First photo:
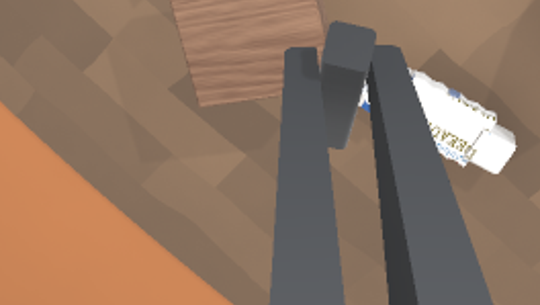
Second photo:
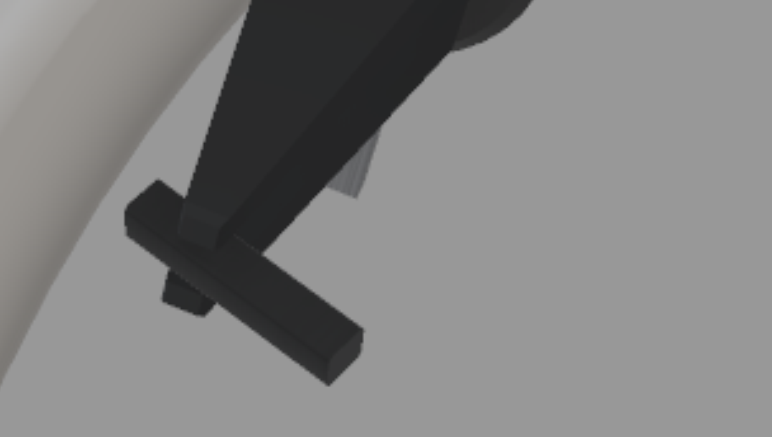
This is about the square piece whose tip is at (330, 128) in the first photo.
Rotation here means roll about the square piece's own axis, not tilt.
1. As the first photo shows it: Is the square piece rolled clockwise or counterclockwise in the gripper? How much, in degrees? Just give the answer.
Clockwise, 16 degrees
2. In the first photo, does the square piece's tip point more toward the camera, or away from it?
Away
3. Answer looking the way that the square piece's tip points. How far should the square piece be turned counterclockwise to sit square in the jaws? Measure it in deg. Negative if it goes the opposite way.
+16
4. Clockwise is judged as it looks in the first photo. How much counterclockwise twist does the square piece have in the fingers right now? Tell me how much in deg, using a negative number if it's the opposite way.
-16
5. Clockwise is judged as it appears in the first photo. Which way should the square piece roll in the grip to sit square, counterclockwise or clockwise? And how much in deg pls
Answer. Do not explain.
Counterclockwise, 16 degrees
